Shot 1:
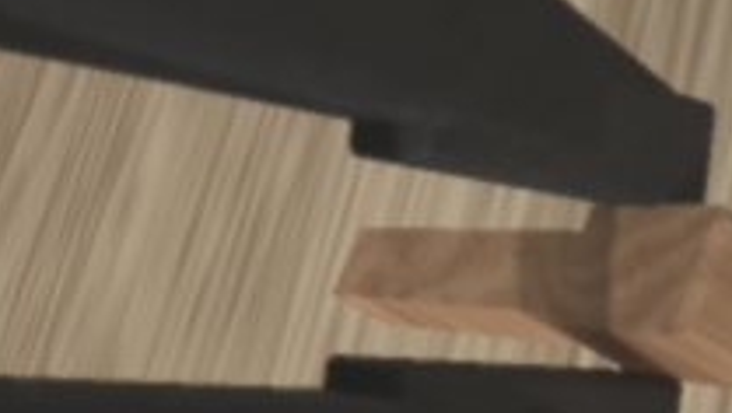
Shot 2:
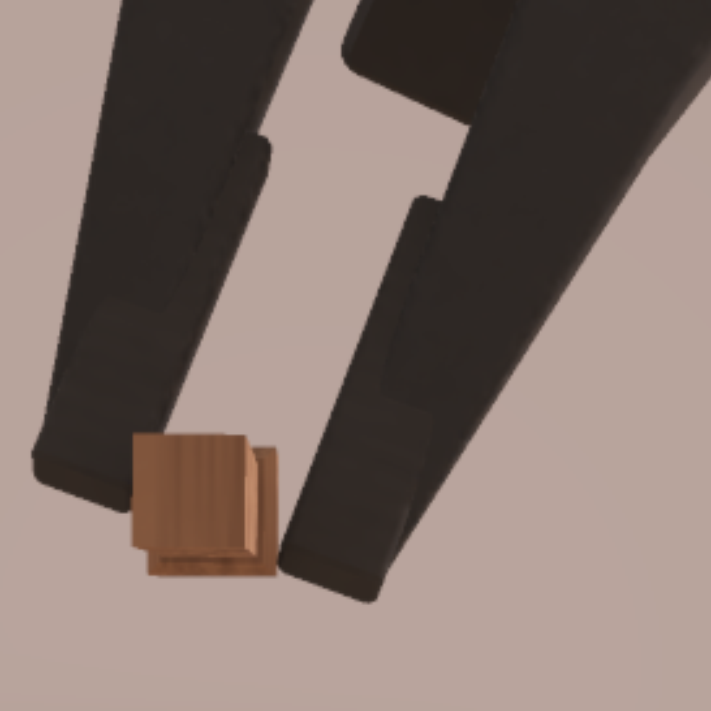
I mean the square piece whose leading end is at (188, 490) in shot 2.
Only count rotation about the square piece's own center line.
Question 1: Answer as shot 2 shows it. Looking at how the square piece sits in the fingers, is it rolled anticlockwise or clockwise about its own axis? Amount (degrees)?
Anticlockwise, 20 degrees

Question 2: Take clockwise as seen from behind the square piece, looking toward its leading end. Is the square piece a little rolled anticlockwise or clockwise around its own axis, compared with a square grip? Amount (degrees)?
Clockwise, 20 degrees

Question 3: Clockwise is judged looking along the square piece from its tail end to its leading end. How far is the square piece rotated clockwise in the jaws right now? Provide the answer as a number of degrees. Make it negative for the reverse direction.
20
